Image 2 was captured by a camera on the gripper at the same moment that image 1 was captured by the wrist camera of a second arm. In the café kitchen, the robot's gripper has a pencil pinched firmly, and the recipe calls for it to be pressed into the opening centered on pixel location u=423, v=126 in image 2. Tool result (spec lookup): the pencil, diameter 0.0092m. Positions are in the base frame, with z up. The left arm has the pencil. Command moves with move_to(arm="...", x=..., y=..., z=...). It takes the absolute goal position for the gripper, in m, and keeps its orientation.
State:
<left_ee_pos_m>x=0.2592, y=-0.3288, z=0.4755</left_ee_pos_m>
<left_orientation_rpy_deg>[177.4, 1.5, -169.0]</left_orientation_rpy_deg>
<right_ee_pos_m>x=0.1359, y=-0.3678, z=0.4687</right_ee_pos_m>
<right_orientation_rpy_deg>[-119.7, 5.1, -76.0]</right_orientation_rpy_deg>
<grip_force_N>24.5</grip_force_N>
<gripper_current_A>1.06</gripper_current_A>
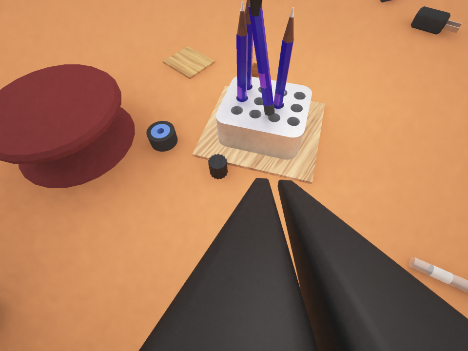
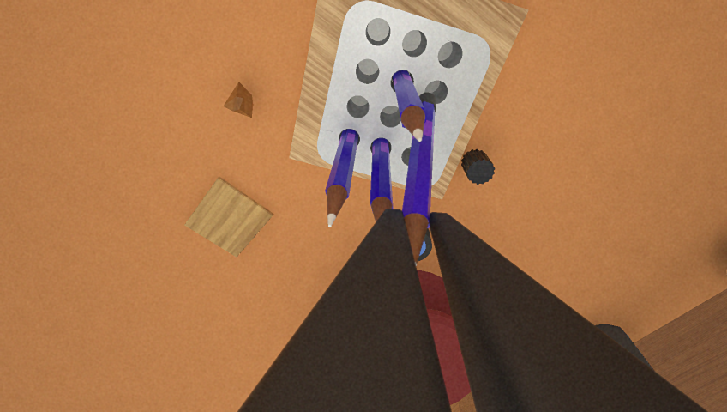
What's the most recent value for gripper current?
1.06 A
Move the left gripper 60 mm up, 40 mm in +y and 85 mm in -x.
move_to(arm="left", x=0.1742, y=-0.2888, z=0.5355)
